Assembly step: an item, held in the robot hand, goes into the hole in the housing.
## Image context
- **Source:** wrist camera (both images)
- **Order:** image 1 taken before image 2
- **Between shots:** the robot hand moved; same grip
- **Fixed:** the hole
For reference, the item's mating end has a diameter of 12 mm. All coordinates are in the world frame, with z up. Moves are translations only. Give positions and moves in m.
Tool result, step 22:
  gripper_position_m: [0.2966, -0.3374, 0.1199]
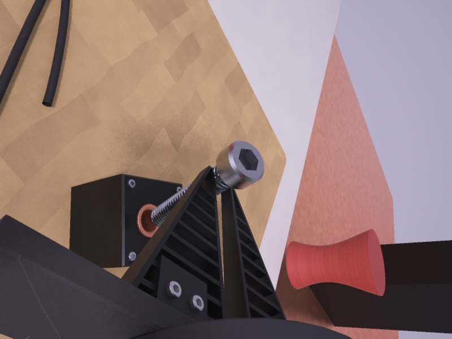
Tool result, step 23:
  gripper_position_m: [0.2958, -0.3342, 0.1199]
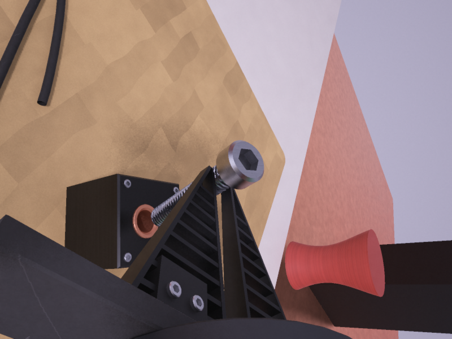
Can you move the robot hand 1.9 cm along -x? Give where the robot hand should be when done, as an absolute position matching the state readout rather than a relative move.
[0.2768, -0.3342, 0.1199]
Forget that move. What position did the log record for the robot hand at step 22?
[0.2966, -0.3374, 0.1199]
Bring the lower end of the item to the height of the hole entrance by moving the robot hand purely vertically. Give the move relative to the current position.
[0.0000, 0.0000, -0.0139]
